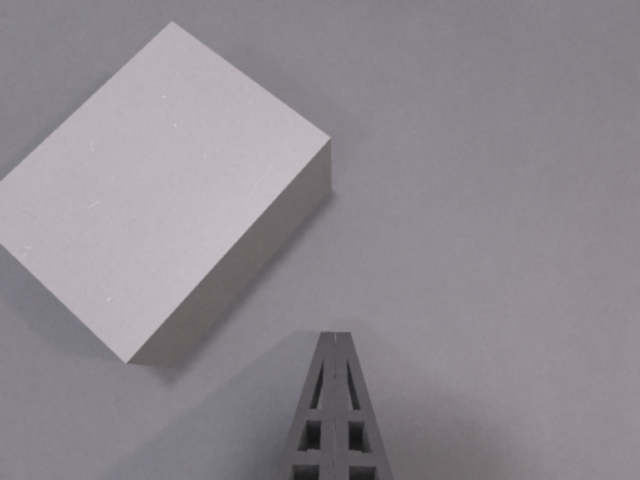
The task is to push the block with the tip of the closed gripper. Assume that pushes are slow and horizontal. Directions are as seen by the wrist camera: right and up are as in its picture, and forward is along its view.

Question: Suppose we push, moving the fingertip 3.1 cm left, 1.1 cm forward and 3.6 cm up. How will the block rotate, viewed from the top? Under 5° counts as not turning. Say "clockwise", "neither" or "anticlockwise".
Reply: anticlockwise
